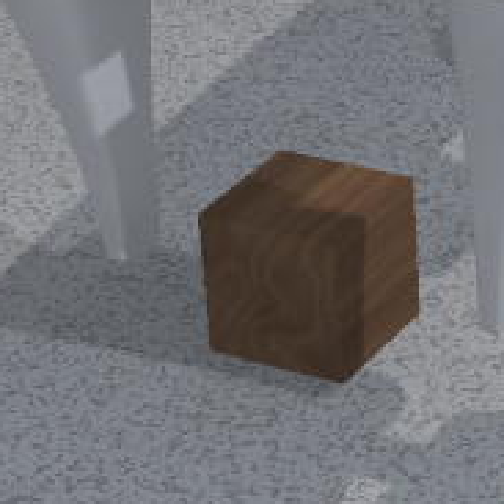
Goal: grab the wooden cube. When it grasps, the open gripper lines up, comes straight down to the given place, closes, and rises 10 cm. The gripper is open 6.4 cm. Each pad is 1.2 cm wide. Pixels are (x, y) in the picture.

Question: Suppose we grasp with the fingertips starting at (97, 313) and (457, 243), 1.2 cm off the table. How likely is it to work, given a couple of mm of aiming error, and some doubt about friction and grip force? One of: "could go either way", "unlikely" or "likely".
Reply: likely
